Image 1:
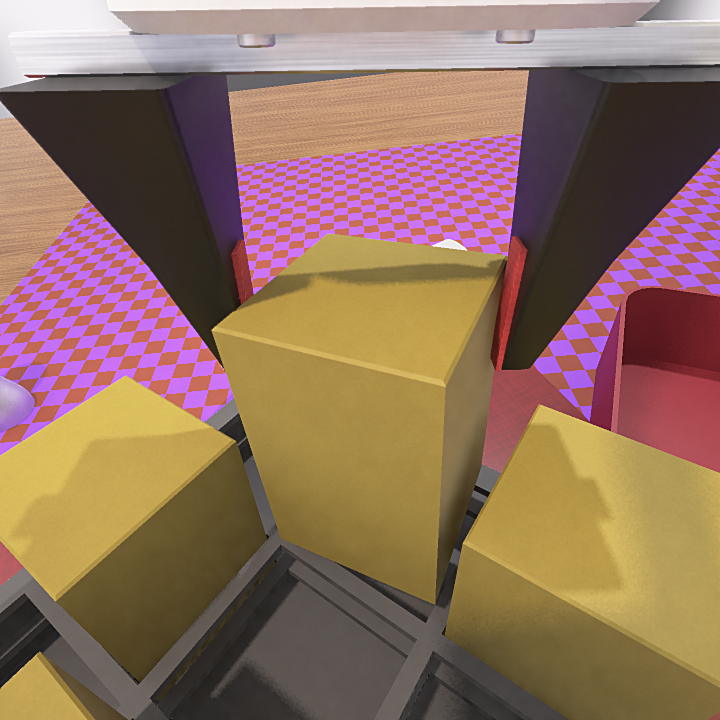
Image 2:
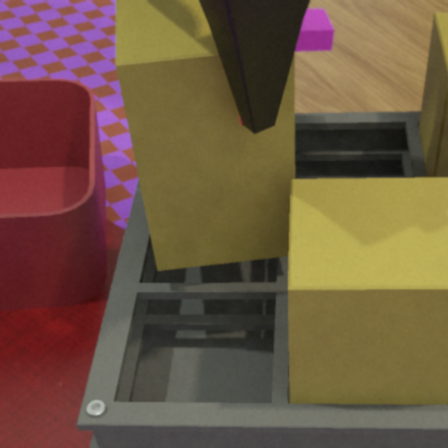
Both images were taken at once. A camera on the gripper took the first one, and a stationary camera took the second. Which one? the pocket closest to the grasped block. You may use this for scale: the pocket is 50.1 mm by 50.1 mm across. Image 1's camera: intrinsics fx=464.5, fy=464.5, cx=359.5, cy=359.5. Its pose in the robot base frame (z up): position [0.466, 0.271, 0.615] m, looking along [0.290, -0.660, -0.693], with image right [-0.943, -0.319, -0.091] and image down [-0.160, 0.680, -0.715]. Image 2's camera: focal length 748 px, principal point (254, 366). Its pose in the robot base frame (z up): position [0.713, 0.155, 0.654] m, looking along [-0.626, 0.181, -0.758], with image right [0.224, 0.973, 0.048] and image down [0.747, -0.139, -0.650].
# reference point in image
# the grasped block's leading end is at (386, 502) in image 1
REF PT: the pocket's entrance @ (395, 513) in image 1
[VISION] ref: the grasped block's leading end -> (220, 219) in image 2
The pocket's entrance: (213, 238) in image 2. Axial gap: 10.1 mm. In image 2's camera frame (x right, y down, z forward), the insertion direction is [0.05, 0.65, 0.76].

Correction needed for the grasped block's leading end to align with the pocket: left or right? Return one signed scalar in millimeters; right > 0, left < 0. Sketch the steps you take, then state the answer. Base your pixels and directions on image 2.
Tip at (220, 219), pocket at (213, 238)
Gap along the axis ≈ 10.1 mm
Pushed straight in, it lands at (223, 240)
Its miss has a component of 9.5 px right
Scale that way ≈ 2.61 px/mm
Offset = 9.5 / 2.61 = 3.6 mm
So: -3.6

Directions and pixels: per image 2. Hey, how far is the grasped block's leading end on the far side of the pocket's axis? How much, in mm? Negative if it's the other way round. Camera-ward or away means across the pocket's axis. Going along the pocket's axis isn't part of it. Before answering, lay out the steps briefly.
Image 2: tip at (220, 219), pocket at (213, 238)
Image 1: tip at (386, 502), pocket at (395, 513)
Let g be the gap along the axis, d the offset away from image 2's camera, and s the offset to the right in image 2
s ≈ 3.7 mm
In image 2 it looks 6.7 mm out along the axis: 0.78 g + 0.63 d - 0.01 s = 6.7
In image 1 it looks -3.1 mm across the axis (right is positive): 0.93 d - 0.37 s = -3.1
Solving: g = 10.1 mm, d = -1.9 mm
So: -1.9

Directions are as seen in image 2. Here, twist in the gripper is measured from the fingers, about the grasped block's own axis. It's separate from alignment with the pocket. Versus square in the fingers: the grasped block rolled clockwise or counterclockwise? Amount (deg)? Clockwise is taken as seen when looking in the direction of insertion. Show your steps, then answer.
Across its tip, its midline runs from (157, 226) to (284, 212)
Square in the fingers, that would run from (164, 244) to (274, 195)
So it's rolled about 26° clockwise
So: clockwise, 26°

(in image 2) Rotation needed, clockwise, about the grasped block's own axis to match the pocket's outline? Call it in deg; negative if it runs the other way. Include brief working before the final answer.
Across its tip, its midline runs from (157, 226) to (284, 212)
Matched to the pocket, that would run from (157, 219) to (284, 218)
So it's rolled about 9° counterclockwise
So: +9

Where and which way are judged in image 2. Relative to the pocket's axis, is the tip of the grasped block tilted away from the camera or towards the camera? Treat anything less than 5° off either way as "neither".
neither
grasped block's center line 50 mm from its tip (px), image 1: (377, 385)
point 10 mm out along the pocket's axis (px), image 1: (395, 495)
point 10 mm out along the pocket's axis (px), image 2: (210, 217)
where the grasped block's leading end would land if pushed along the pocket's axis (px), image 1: (386, 519)

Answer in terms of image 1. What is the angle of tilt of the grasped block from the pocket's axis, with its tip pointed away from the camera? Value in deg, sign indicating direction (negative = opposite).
-1

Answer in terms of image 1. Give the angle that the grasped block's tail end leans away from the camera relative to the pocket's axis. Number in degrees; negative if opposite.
+1

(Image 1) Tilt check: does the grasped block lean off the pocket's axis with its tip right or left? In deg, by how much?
right, 2°

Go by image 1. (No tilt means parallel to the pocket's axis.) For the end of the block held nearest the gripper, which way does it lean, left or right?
left
